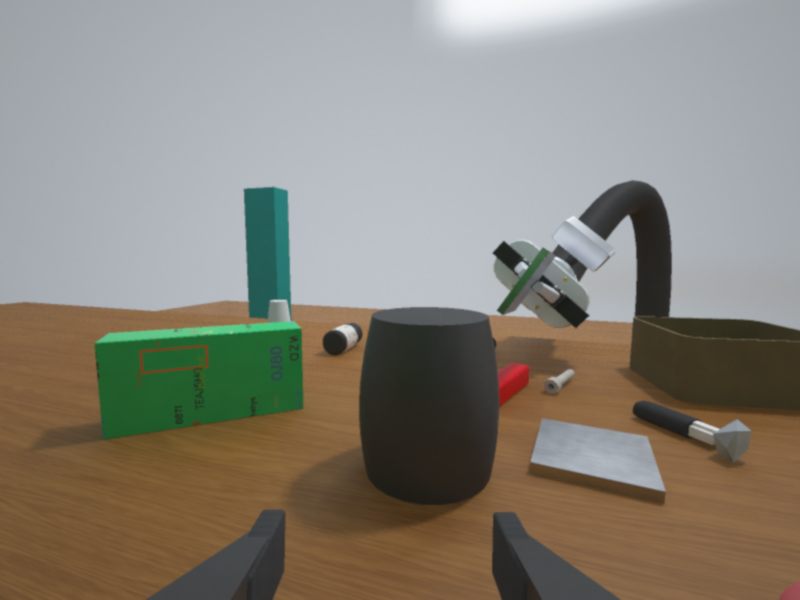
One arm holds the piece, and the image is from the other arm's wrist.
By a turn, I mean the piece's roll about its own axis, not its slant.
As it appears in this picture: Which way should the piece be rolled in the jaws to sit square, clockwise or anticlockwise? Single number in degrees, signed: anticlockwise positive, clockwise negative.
-8
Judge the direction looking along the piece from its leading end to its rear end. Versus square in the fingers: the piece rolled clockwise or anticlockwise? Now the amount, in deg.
8° anticlockwise
